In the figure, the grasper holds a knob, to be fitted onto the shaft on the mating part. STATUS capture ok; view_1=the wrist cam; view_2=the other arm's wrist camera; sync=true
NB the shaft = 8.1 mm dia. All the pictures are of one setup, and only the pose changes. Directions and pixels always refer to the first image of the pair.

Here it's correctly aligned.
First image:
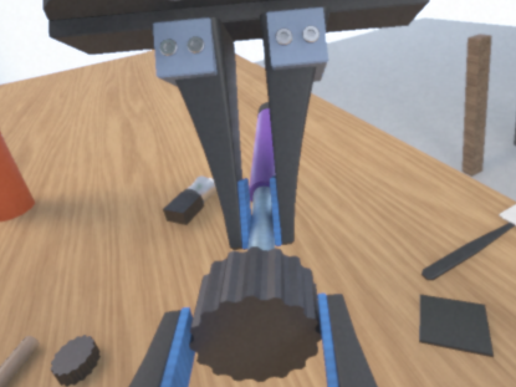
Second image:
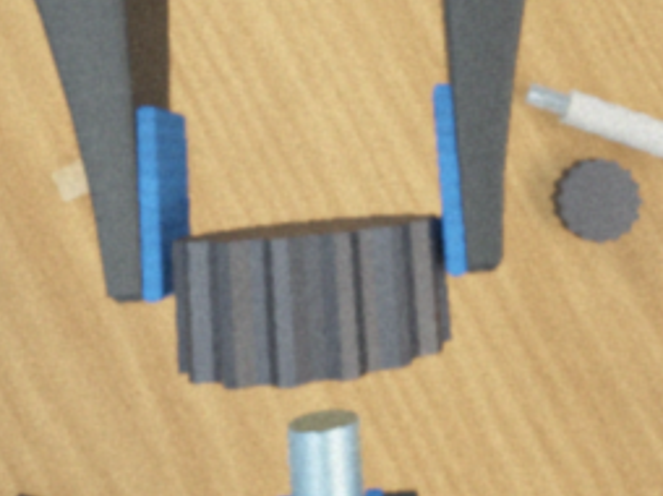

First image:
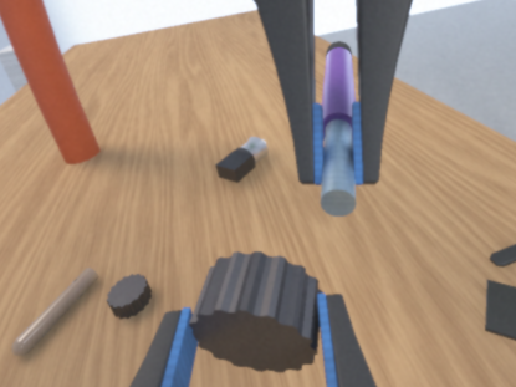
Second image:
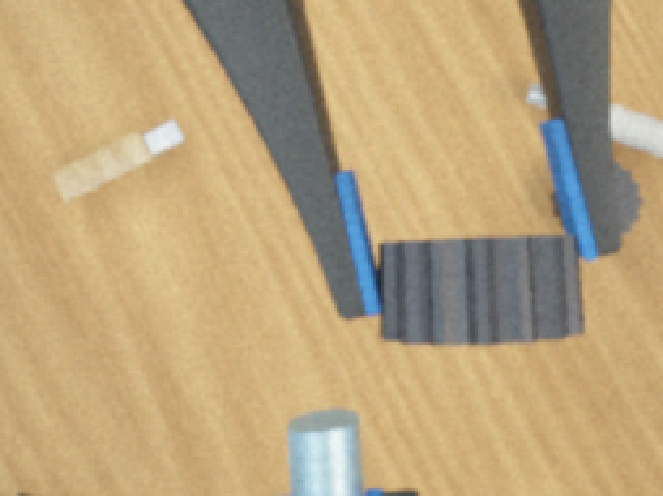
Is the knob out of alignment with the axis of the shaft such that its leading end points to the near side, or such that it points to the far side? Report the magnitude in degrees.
Near side, 7 degrees
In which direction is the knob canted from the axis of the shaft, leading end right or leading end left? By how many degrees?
Right, 2 degrees
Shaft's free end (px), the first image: [338, 203]
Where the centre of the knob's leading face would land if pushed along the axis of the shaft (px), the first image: [266, 279]

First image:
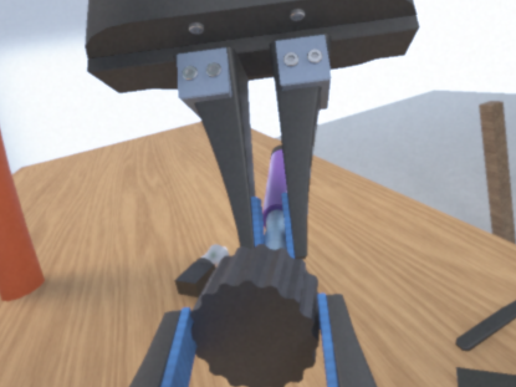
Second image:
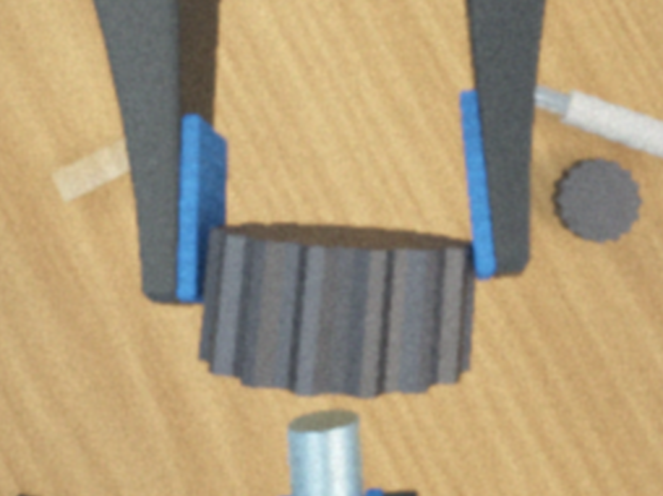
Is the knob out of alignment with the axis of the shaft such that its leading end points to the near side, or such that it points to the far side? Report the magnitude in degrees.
Near side, 2 degrees
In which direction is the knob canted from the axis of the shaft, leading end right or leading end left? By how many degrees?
Right, 8 degrees
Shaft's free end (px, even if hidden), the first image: [273, 276]
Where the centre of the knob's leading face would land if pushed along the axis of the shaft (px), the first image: [266, 278]

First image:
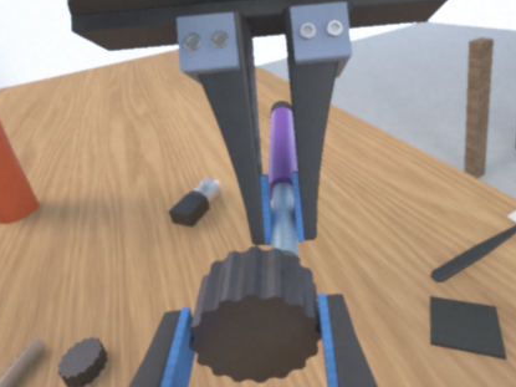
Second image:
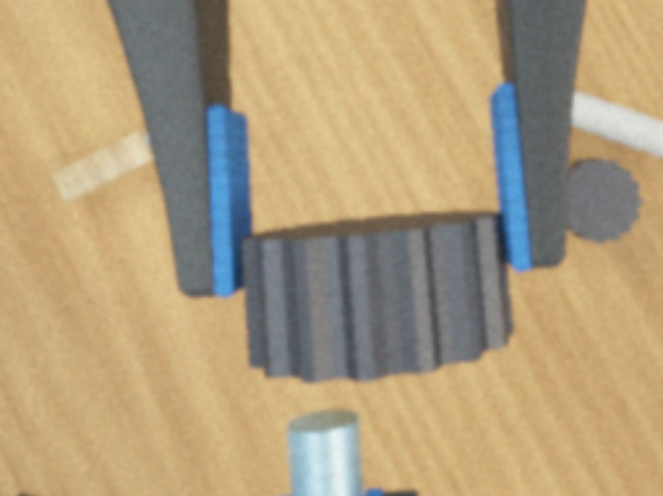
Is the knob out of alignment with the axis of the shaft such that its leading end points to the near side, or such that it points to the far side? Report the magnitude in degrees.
0 degrees
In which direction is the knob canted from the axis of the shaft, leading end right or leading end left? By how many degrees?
0 degrees
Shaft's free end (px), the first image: [284, 261]
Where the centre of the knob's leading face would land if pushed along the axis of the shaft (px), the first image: [260, 267]

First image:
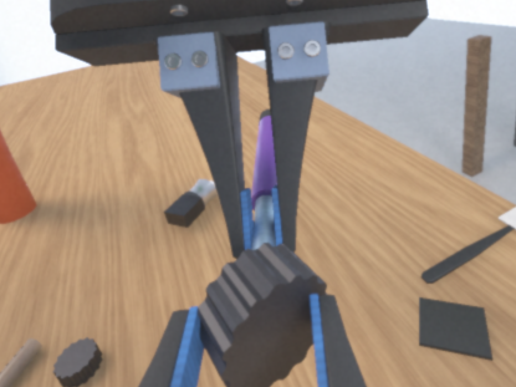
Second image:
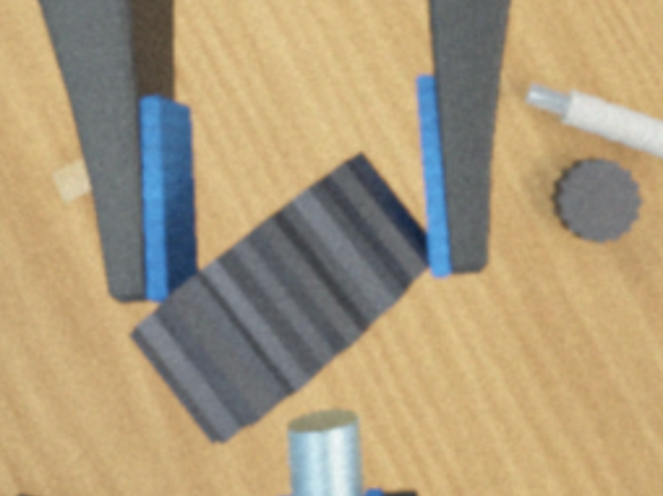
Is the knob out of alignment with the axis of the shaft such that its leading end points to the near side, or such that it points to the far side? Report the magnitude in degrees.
Far side, 8 degrees
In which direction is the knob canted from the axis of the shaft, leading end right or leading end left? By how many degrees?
Left, 33 degrees
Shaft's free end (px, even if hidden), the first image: [262, 275]
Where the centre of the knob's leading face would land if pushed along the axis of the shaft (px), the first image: [253, 265]

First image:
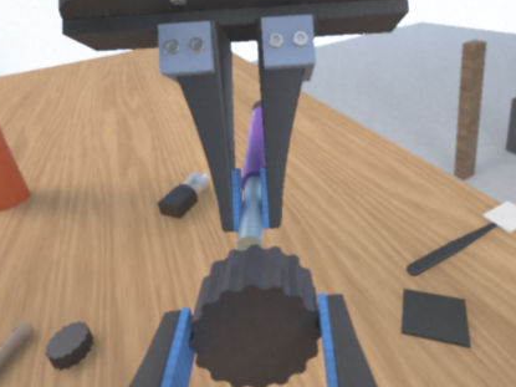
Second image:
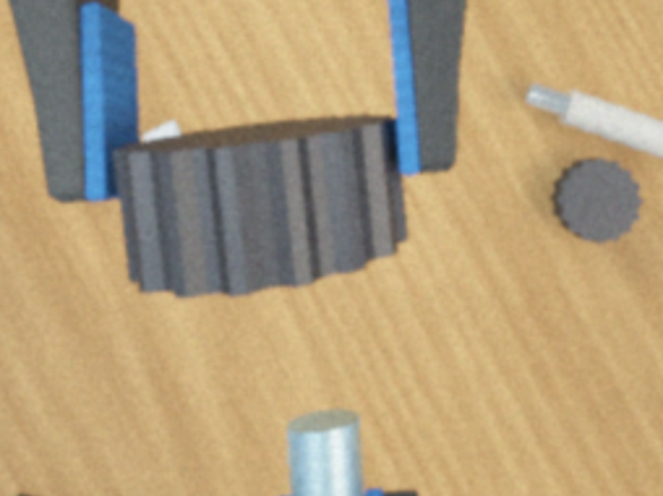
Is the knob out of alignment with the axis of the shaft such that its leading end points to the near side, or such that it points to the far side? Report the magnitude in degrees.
Far side, 9 degrees
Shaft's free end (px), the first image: [249, 245]
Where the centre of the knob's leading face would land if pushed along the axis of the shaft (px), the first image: [261, 240]
